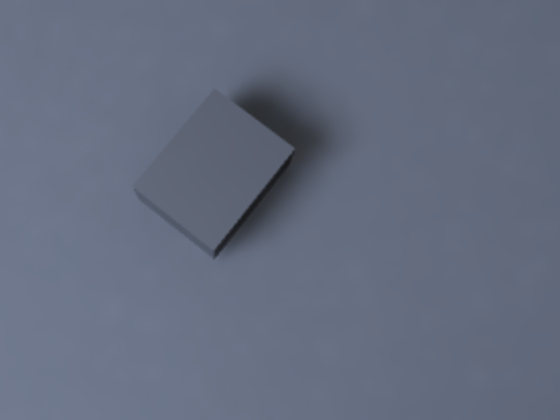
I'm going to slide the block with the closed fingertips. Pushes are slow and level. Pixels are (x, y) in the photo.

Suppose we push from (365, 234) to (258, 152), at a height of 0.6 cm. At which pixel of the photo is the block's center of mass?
(214, 174)

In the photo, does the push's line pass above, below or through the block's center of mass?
Above it

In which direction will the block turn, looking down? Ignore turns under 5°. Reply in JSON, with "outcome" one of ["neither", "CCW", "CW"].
{"outcome": "CCW"}
